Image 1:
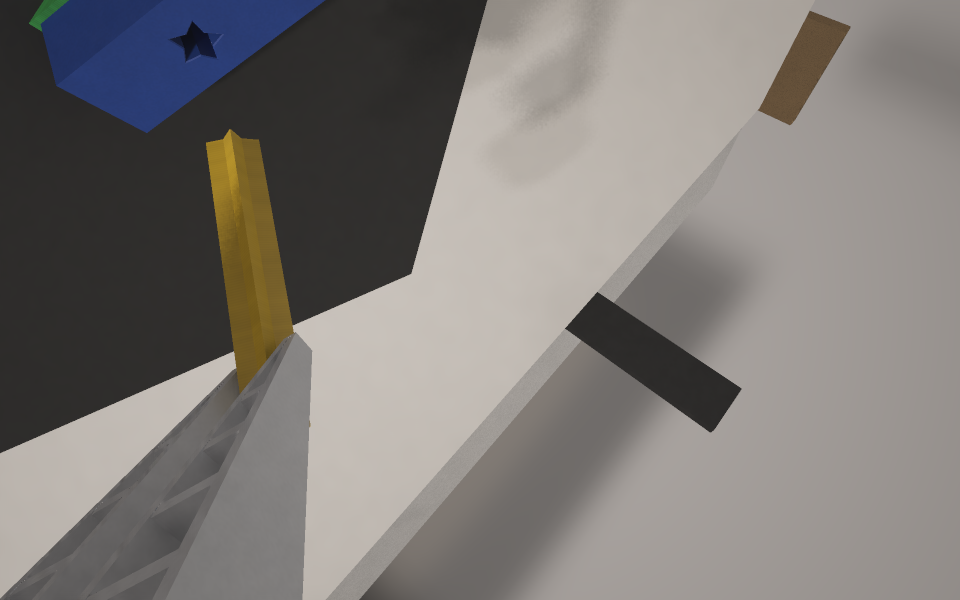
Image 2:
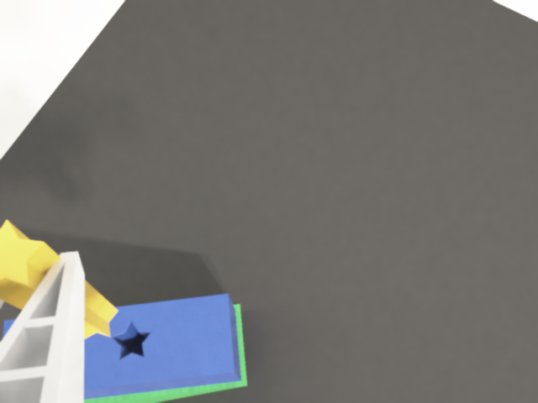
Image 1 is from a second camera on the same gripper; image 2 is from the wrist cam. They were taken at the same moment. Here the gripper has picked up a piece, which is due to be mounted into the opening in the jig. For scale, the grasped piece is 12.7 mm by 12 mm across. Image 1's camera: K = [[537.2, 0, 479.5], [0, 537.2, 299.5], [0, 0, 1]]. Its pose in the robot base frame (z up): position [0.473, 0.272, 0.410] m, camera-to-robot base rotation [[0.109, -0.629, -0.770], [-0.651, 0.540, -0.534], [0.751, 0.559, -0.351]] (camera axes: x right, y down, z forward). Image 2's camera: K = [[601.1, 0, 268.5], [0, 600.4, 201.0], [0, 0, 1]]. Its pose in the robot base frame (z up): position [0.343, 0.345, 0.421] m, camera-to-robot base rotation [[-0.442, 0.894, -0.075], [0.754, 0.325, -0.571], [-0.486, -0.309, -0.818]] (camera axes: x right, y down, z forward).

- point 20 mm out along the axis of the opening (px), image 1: x=217, y=96
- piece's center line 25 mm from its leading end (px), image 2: x=76, y=305
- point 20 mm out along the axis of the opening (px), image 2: x=114, y=329
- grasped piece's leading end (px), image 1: x=233, y=146
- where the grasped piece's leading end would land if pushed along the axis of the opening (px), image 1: x=195, y=42

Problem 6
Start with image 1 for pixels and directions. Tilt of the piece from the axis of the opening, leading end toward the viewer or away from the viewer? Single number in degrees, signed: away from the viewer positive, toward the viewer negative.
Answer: 1
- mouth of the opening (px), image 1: x=198, y=43
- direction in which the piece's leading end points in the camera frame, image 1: [-0.29, -0.89, 0.36]
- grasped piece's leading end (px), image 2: x=96, y=319
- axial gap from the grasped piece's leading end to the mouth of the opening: 38.3 mm
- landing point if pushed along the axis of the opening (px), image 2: x=131, y=343

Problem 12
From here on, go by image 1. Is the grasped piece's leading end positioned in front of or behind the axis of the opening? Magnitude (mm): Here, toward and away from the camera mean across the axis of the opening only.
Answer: 0.8 mm in front
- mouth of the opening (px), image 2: x=131, y=341

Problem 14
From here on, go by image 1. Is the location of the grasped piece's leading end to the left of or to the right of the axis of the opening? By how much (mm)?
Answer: 0.5 mm left
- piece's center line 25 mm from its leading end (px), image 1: x=246, y=226

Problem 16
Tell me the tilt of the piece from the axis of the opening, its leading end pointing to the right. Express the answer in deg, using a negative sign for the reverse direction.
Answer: 9

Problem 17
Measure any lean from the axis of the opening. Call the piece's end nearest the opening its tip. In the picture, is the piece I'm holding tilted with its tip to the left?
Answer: No
